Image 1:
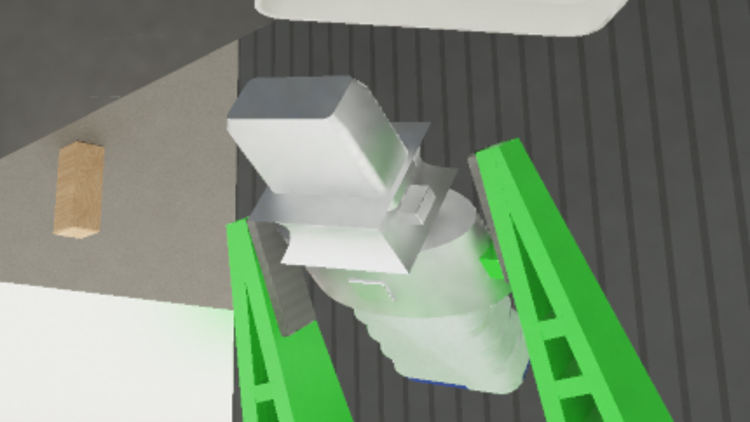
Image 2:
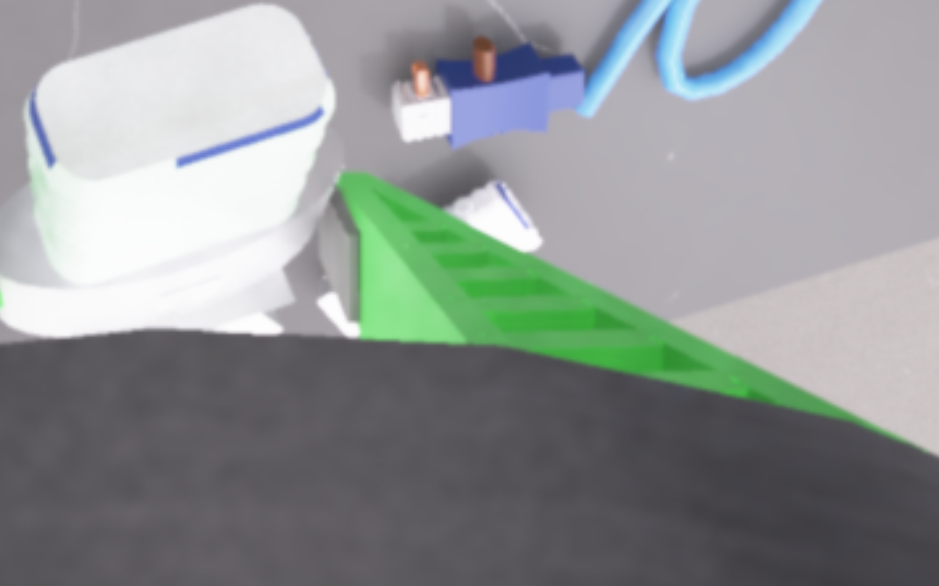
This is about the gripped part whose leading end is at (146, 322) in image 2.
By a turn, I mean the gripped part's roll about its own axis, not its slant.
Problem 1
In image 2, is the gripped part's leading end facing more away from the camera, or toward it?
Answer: Away
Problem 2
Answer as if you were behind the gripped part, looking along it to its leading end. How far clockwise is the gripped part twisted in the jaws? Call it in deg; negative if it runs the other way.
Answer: -18
